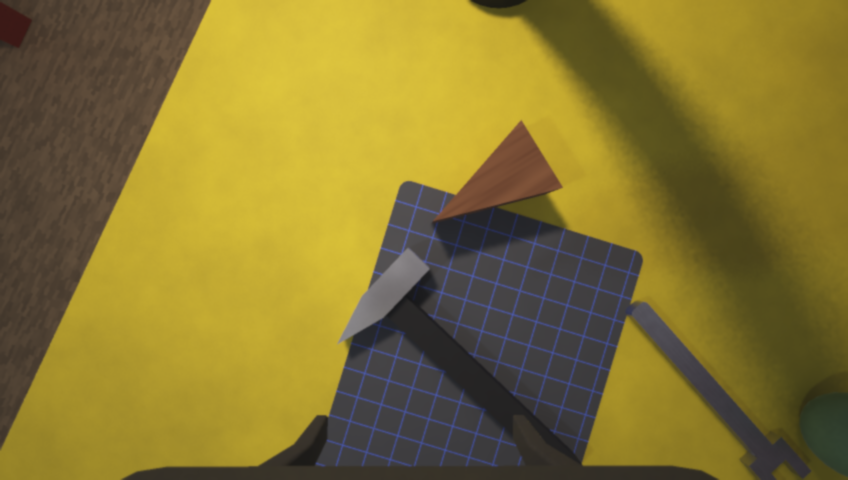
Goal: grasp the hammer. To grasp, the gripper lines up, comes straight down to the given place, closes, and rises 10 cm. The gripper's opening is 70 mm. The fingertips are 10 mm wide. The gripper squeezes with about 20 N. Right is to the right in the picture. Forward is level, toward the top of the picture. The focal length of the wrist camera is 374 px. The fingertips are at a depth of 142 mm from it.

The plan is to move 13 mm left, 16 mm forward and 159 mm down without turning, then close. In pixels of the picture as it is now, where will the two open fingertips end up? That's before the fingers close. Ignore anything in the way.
(360, 309) and (447, 309)

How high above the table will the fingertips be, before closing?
-4 mm

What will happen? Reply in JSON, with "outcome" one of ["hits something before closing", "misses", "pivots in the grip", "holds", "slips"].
{"outcome": "hits something before closing"}

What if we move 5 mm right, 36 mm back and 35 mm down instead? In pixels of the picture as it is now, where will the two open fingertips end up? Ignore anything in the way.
(355, 466) and (504, 466)

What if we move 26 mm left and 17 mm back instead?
(259, 474) and (445, 474)

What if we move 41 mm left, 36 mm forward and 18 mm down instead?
(242, 323) and (406, 323)

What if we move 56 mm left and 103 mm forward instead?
(178, 154) and (364, 155)

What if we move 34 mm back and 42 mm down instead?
(348, 454) and (491, 454)

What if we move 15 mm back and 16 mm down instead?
(337, 443) and (503, 443)

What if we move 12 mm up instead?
(319, 444) and (521, 444)

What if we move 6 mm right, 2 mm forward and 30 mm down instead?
(357, 391) and (509, 391)
